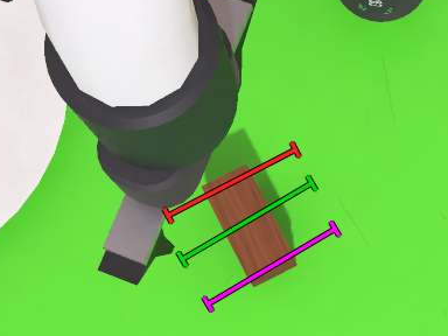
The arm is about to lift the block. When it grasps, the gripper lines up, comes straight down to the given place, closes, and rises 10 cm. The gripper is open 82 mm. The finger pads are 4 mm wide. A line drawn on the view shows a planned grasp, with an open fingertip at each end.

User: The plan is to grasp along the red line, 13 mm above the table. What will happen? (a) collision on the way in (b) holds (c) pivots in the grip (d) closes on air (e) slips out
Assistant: b
